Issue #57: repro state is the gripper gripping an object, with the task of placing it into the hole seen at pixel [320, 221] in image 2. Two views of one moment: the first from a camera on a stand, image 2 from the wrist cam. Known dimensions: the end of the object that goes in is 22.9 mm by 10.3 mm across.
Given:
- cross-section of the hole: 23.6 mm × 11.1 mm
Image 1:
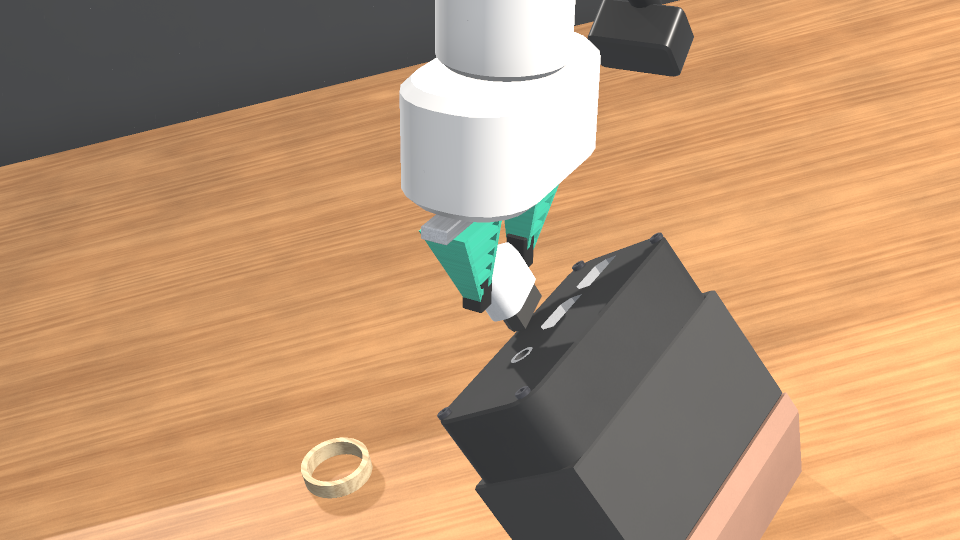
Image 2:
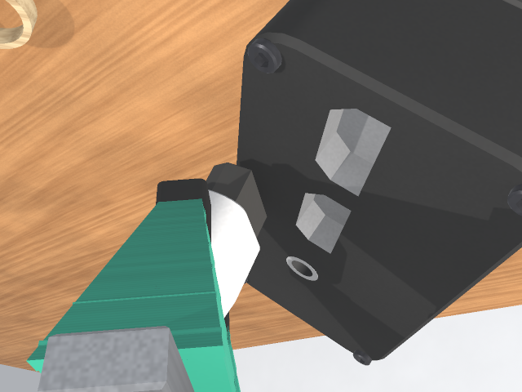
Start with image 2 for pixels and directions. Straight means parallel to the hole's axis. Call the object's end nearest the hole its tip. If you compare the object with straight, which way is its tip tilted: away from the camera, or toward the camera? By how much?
Toward the camera, 4 degrees
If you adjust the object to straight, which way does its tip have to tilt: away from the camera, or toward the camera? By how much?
Away from the camera, 4 degrees
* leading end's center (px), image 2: (241, 188)
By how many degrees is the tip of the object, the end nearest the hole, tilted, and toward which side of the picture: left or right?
11° to the left
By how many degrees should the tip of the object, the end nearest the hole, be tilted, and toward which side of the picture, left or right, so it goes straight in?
11° to the right
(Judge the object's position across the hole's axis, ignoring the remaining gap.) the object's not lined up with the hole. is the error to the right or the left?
to the left
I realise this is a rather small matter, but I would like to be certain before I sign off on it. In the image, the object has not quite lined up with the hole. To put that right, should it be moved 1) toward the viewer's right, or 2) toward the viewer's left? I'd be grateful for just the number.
1
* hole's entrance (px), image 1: (559, 312)
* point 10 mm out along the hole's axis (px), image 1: (546, 293)
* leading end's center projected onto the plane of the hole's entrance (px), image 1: (529, 321)
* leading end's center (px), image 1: (524, 315)
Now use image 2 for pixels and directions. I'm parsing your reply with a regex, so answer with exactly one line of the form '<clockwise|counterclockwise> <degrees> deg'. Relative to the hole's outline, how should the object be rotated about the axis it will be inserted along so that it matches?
clockwise 12 deg
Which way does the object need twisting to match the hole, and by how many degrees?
Clockwise, 12°
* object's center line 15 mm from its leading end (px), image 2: (213, 241)
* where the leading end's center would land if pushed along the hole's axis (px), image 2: (249, 177)
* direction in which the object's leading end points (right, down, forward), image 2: [0.41, -0.83, 0.38]
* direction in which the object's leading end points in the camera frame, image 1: [0.51, 0.77, 0.39]
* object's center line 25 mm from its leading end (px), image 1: (495, 270)
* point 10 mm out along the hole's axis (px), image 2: (298, 253)
